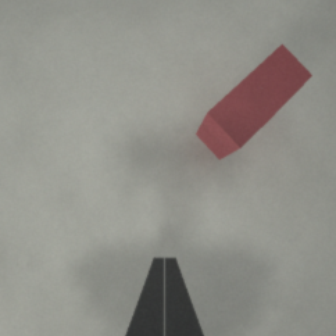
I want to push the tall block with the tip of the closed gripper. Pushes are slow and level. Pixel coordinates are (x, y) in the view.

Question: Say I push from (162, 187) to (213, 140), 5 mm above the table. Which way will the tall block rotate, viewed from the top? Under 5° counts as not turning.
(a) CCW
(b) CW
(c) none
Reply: c
